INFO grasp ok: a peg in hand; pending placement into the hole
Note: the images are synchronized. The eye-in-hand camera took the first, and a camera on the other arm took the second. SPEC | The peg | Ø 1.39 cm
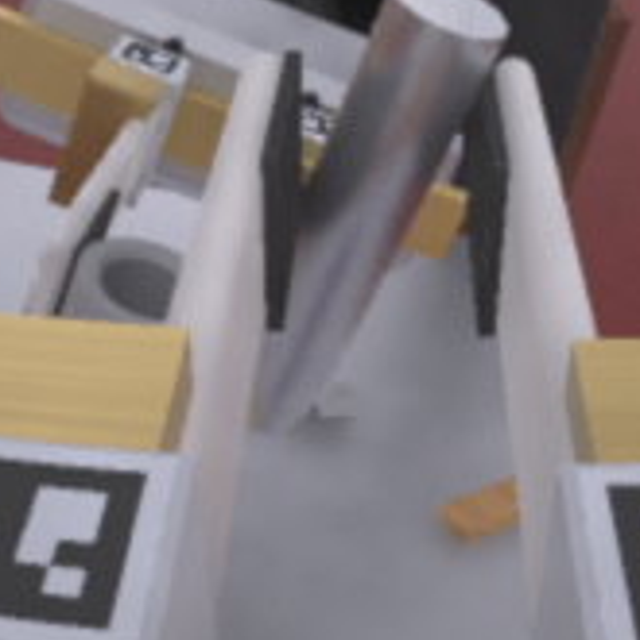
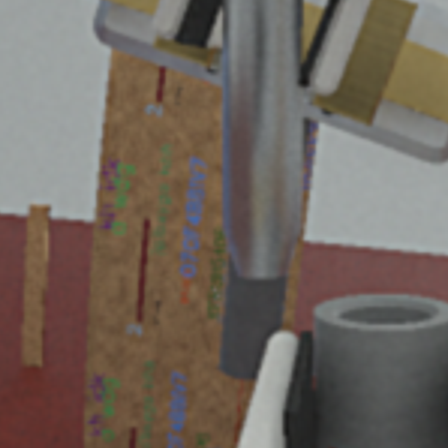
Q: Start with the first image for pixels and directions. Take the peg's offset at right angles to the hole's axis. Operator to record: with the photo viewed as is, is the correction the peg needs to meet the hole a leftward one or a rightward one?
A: Leftward
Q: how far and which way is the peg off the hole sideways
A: 22.4 mm right
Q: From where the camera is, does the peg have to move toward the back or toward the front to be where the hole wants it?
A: back
